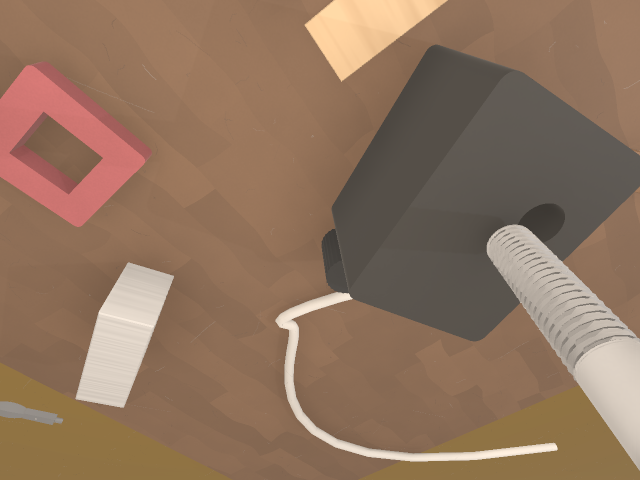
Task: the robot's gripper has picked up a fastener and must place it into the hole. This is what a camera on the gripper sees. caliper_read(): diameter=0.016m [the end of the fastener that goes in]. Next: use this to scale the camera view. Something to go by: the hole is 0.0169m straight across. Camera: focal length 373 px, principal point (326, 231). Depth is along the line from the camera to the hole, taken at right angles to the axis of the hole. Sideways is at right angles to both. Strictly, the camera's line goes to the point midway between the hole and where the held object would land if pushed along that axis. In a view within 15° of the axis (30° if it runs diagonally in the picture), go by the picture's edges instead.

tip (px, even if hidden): (509, 244)
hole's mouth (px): (540, 224)
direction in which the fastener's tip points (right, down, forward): [0.00, -0.48, 0.88]
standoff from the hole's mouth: 4.6 mm
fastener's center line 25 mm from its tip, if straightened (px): (553, 293)
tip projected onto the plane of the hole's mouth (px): (502, 236)
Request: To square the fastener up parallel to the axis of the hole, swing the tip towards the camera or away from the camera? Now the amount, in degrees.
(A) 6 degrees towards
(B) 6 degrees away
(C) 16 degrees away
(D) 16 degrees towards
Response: A
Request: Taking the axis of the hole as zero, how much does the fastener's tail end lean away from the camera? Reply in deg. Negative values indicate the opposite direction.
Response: -6
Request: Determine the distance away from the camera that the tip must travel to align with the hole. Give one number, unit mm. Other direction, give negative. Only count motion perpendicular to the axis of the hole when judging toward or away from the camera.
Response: +6.8
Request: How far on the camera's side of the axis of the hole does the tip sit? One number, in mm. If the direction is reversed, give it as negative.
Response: +6.8
